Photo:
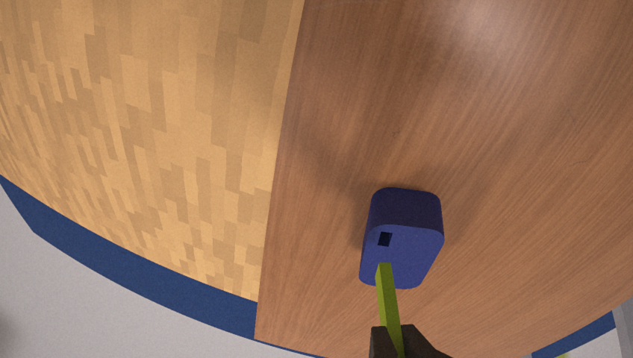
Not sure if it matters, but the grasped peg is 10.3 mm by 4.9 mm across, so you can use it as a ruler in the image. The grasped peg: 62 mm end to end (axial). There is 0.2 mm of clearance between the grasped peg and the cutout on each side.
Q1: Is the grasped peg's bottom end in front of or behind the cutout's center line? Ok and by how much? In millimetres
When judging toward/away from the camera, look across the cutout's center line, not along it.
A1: 0 mm

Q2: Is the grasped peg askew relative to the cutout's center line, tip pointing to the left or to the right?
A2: Left

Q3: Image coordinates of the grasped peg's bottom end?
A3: (382, 269)

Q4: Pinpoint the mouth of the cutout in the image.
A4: (384, 239)

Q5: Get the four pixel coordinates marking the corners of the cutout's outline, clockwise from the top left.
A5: (381, 231), (392, 232), (388, 246), (377, 245)

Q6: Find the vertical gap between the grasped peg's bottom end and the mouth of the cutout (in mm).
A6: 15

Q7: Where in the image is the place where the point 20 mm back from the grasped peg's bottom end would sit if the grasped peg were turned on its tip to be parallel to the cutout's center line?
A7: (378, 313)

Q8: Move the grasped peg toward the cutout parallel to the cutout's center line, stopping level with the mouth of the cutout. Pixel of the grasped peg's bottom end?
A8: (384, 239)
